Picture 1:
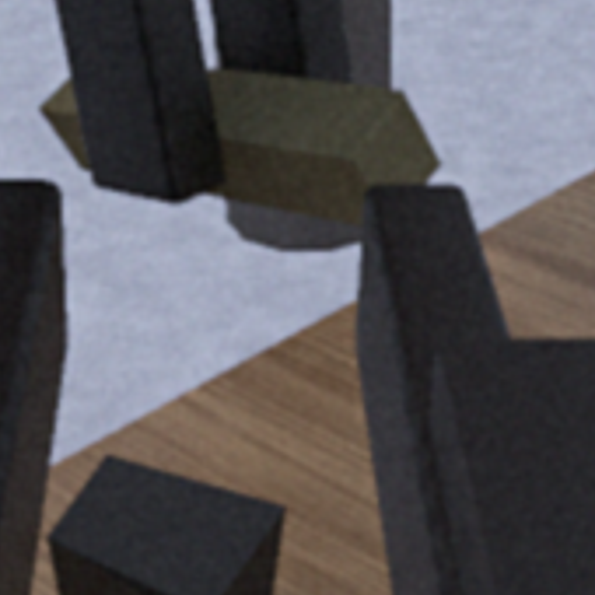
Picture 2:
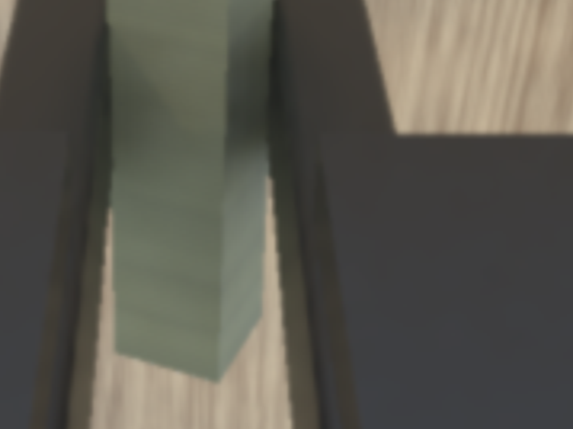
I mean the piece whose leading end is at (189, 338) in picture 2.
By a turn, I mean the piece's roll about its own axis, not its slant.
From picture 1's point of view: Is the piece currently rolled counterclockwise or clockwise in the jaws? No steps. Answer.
Counterclockwise

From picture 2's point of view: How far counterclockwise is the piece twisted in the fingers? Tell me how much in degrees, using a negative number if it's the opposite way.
-24

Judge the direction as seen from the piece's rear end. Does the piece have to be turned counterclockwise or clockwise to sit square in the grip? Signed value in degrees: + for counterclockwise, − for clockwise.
24

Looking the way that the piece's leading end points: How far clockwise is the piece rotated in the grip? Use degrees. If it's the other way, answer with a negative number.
24
